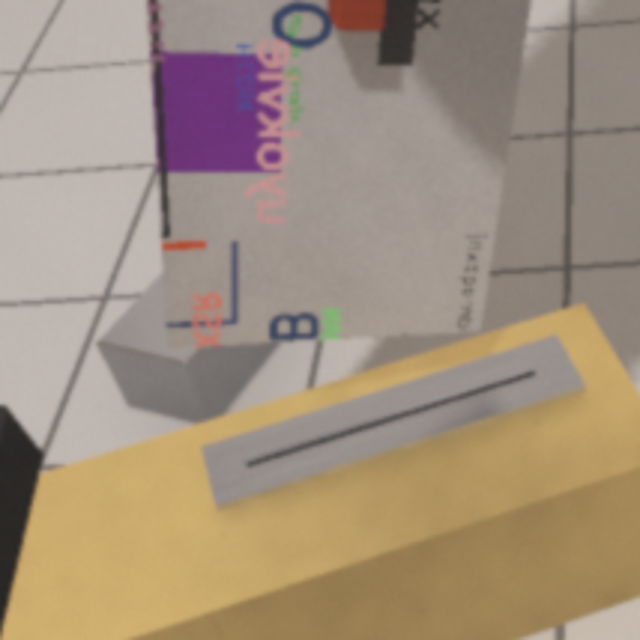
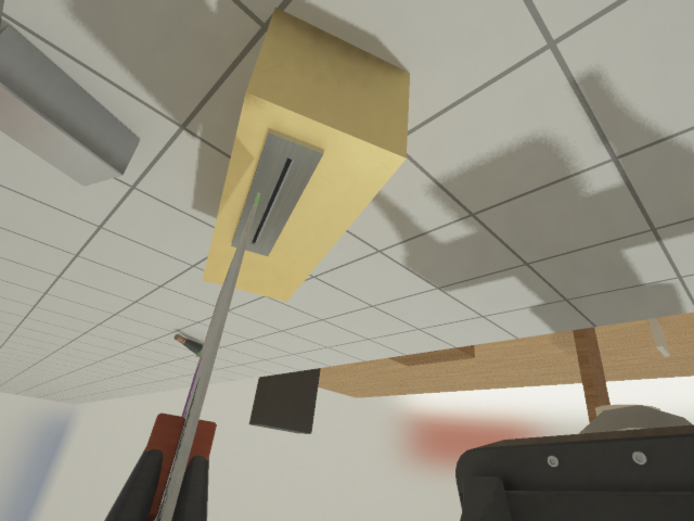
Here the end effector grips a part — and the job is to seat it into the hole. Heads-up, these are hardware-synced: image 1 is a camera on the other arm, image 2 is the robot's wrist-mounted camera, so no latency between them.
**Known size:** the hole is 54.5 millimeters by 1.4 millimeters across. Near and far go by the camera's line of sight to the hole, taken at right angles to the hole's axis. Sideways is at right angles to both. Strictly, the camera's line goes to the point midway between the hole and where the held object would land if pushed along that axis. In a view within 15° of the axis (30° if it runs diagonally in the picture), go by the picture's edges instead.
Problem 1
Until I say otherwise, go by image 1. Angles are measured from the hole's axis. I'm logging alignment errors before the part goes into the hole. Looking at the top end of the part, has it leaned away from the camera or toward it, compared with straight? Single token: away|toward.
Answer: away

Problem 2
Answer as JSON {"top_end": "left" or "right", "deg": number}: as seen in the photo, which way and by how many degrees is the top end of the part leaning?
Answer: {"top_end": "right", "deg": 17}

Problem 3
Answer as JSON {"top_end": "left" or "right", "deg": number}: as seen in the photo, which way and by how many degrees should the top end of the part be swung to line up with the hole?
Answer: {"top_end": "left", "deg": 17}

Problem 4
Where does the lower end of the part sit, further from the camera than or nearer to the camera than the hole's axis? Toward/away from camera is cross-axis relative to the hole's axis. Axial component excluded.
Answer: Further

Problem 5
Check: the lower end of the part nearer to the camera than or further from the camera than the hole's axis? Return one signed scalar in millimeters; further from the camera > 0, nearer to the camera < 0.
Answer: 6

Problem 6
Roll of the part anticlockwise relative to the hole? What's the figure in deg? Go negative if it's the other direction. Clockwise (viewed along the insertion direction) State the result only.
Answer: -1
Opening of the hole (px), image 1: [393, 416]
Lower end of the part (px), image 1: [330, 338]
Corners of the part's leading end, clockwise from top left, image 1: [175, 345], [471, 329], [472, 332], [176, 348]
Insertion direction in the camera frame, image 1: [0.10, 0.63, 0.77]
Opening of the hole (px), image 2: [268, 209]
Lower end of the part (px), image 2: [236, 252]
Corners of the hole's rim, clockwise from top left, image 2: [286, 161], [291, 162], [255, 243], [251, 242]
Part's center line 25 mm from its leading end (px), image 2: [218, 313]
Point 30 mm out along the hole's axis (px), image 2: [248, 288]
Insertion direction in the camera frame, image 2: [0.10, -0.87, 0.48]
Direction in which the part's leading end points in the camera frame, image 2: [0.00, -0.72, 0.70]
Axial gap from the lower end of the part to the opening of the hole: 16 mm
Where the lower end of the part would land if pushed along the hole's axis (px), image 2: [247, 213]
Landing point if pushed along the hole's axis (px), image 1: [351, 405]
